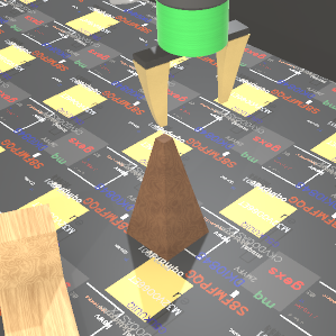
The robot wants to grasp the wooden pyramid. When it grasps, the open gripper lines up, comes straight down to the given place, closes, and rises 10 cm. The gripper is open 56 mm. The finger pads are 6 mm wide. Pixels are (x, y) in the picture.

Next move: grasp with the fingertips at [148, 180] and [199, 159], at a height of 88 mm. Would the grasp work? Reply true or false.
false
